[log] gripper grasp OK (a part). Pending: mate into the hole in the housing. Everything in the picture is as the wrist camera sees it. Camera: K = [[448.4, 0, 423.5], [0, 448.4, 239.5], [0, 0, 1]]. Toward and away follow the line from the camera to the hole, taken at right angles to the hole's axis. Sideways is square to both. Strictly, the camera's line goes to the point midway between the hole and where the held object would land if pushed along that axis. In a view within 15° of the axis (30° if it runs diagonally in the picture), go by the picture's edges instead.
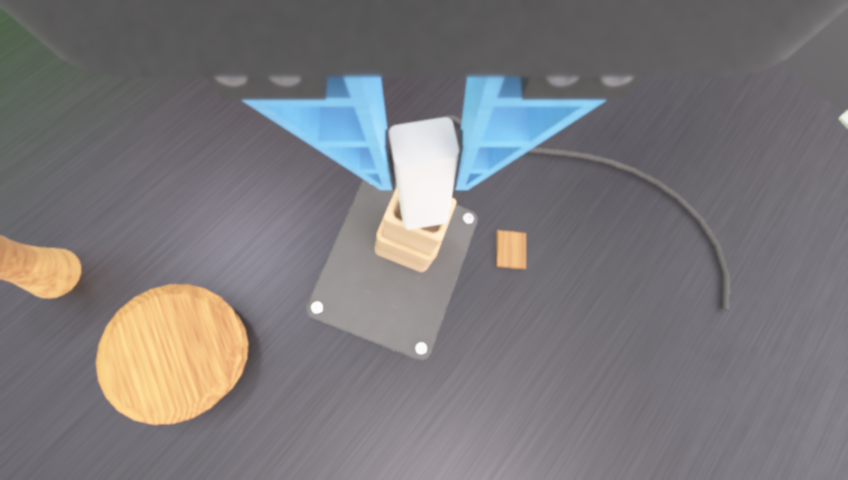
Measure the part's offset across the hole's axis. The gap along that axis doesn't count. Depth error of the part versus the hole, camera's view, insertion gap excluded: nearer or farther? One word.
nearer

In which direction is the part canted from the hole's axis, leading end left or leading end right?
Right

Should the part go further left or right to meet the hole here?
left

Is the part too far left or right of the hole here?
right

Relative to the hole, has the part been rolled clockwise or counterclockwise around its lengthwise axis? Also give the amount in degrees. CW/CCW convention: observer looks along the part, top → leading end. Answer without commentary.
30.8 degrees counterclockwise

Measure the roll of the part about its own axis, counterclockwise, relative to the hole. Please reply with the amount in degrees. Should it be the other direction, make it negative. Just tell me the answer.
30.8

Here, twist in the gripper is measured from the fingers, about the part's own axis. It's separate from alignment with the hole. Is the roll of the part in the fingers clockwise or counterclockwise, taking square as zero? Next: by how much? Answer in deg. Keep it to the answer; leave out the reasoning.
10.4 degrees counterclockwise

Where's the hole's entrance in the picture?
(420, 209)

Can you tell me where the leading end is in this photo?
(423, 211)

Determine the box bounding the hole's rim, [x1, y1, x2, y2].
[391, 185, 449, 234]

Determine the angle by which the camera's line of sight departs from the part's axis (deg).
19.1

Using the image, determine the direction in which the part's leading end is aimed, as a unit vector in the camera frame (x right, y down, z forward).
[0.00, 0.27, 0.96]

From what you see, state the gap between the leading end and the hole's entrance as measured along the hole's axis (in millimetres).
4

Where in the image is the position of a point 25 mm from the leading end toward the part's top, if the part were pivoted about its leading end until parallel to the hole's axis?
(433, 188)
